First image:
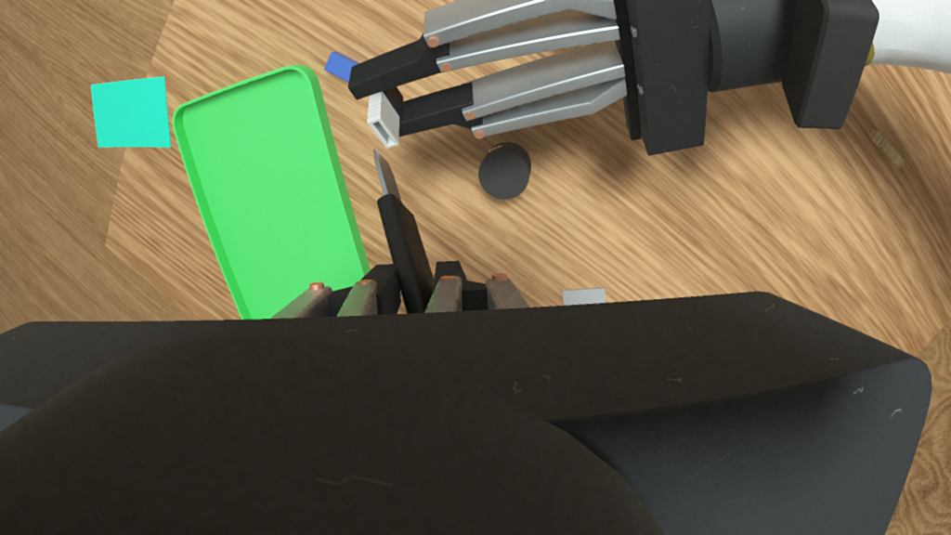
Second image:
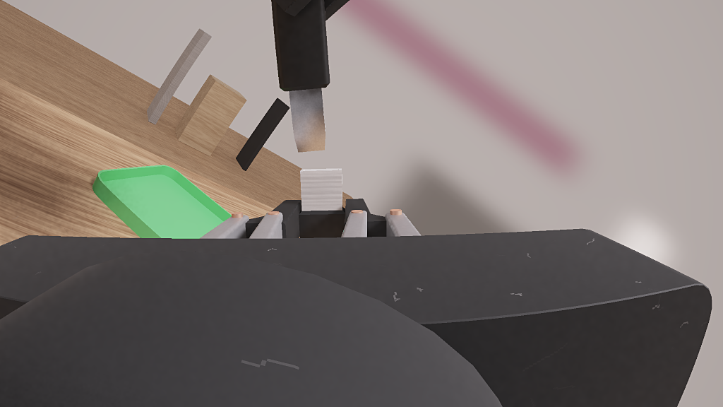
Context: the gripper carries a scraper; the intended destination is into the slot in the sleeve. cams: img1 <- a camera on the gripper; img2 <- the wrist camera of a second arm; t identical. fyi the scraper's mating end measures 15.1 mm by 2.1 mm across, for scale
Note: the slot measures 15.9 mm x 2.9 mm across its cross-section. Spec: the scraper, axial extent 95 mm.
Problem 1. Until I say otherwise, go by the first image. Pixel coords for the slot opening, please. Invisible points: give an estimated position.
(383, 134)
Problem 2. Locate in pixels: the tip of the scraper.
(381, 156)
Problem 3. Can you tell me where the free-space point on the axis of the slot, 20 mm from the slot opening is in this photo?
(382, 166)
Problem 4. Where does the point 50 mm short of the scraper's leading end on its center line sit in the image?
(405, 243)
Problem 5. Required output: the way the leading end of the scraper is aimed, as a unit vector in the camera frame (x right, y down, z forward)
[-0.31, -0.83, 0.47]
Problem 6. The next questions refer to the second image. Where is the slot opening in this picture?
(321, 169)
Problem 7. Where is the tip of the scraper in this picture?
(311, 150)
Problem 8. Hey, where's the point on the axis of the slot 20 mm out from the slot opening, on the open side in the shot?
(320, 127)
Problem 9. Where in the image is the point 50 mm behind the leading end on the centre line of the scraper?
(301, 47)
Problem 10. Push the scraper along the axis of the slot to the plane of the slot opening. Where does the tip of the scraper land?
(312, 169)
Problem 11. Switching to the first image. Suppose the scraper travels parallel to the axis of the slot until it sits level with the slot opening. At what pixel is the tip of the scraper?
(381, 142)
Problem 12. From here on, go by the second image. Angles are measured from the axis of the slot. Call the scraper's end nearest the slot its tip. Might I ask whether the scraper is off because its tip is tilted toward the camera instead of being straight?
No
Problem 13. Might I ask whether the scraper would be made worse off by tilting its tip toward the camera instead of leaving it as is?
No
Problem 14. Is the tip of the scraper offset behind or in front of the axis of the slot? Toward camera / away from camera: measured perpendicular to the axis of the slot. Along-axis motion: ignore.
behind
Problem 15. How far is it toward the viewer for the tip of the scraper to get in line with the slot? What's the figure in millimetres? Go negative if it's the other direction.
4
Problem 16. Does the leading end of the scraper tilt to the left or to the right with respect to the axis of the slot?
right
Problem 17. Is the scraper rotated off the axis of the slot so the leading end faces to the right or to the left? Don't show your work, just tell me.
right
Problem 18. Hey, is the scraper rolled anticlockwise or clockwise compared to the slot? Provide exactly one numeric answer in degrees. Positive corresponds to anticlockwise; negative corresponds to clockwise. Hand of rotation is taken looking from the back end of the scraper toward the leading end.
2
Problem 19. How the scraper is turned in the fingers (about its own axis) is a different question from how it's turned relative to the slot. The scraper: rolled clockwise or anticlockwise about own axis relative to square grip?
anticlockwise
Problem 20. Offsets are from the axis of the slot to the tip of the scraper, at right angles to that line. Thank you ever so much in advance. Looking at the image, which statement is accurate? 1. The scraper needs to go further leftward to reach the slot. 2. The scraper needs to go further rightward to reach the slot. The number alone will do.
2
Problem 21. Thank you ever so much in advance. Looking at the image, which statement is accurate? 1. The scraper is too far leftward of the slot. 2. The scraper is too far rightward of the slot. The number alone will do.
1
